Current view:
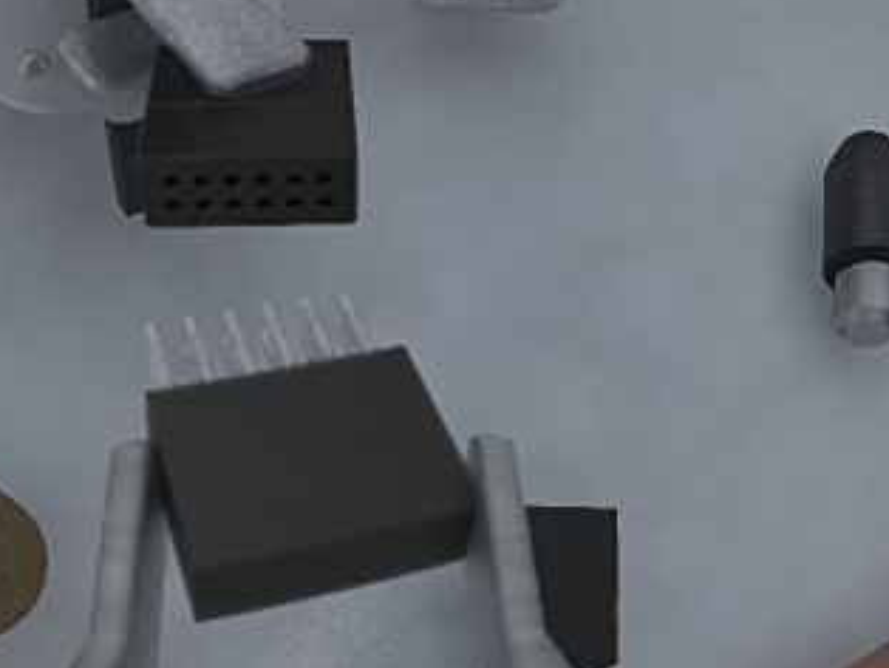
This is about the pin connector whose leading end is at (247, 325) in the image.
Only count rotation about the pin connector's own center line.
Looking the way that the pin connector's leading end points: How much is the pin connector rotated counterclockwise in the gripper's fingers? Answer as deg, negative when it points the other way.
-5
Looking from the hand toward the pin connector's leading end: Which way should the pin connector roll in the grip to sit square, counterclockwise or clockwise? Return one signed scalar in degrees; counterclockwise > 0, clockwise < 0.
5
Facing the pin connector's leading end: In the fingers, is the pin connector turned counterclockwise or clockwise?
counterclockwise
